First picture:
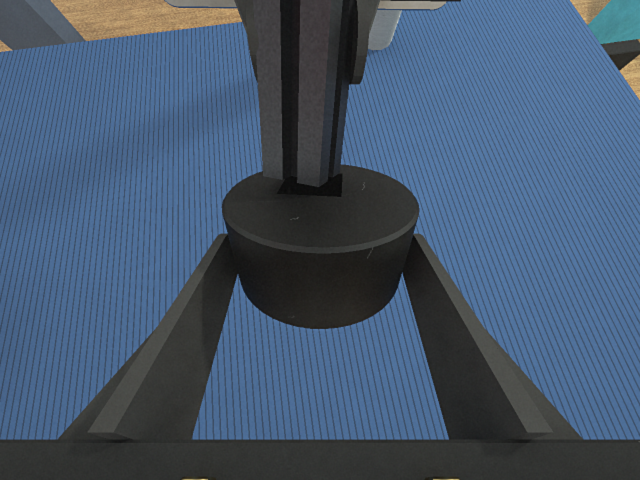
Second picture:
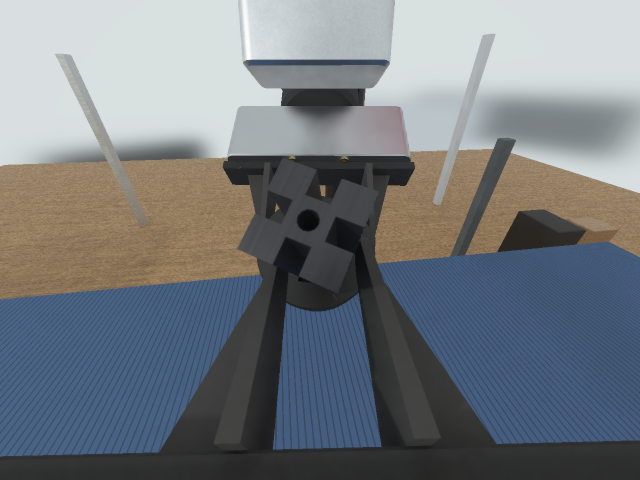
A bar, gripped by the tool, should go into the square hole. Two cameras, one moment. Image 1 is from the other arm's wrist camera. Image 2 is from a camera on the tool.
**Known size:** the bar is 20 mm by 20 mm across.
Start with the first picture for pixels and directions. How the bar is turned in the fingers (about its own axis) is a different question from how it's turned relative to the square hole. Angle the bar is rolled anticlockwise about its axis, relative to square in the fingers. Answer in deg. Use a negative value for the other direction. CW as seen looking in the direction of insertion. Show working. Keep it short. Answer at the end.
Across its tip, its midline runs from (279, 169) to (330, 179)
Square in the fingers, that would run from (274, 172) to (332, 175)
So it's rolled about 25° clockwise
So: -25

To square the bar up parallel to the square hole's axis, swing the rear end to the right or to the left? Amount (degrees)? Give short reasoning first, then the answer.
Tip at (303, 174)
30 mm back along its center line: (307, 69)
If it were straight, that would be at (300, 68)
The difference has a component of 6.4 px to the right
At about 3.56 px/mm, that's 6.4 / 3.56 = 1.8 mm
Its rear end leans asin(1.8 / 30) = 3° that way, so its tip points to the left
So: 3° left

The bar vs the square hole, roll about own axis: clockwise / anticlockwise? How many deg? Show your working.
Across its tip, its midline runs from (279, 169) to (330, 179)
Matched to the square hole, that would run from (275, 171) to (332, 176)
So it's rolled about 17° clockwise
So: 17° clockwise

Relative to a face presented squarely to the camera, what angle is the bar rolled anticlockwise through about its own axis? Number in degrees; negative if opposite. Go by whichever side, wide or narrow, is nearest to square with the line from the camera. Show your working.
Across its tip, its midline runs from (279, 169) to (330, 179)
Square to the camera, that would run from (274, 172) to (332, 175)
So it's rolled about 26° clockwise
So: -26

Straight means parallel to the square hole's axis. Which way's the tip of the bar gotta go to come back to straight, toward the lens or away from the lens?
Away

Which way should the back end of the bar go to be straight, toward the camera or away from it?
Toward the camera, by 5°.

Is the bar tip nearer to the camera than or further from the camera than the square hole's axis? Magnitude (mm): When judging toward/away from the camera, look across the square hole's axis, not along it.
2.3 mm further

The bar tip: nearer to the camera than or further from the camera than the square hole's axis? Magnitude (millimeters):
2.3 mm further
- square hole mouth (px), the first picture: (312, 182)
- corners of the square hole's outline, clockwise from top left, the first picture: (289, 171), (342, 173), (341, 196), (276, 193)
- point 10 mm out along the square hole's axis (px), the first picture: (312, 153)
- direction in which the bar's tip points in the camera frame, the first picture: [-0.07, 0.86, 0.51]
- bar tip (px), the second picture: (327, 266)
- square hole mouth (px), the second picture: (320, 262)
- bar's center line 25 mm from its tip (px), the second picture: (324, 258)
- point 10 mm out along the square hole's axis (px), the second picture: (320, 258)
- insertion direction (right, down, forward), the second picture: [0.02, 0.31, 0.95]
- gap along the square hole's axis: 2.2 mm
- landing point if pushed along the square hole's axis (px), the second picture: (327, 267)
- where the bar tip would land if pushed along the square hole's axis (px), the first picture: (303, 180)

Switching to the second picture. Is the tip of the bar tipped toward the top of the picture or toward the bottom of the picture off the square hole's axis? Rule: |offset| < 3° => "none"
up

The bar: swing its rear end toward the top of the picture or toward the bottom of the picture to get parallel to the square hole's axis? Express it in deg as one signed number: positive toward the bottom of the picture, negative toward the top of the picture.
-5
